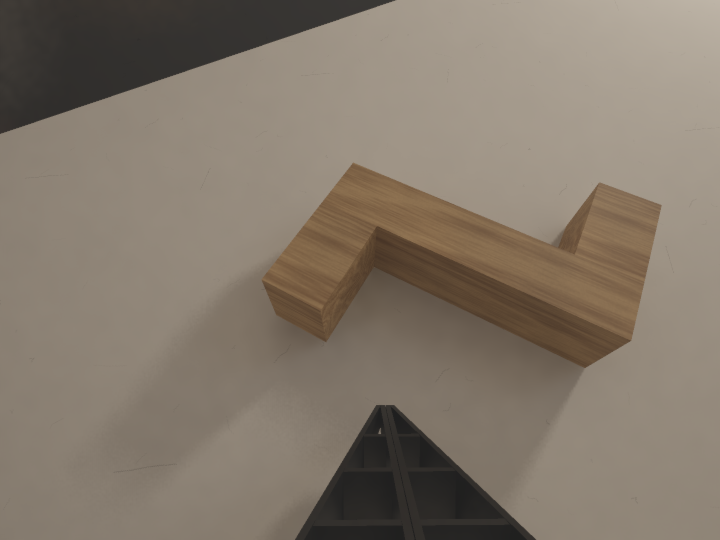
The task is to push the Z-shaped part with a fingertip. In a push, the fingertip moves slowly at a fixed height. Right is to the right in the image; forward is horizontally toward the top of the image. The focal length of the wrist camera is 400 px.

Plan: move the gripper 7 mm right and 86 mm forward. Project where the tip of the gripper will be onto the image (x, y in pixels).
[395, 217]

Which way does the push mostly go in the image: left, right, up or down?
up

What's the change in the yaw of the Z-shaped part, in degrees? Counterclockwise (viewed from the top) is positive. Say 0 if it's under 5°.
-17

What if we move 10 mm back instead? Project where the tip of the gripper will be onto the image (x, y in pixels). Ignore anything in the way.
[386, 448]
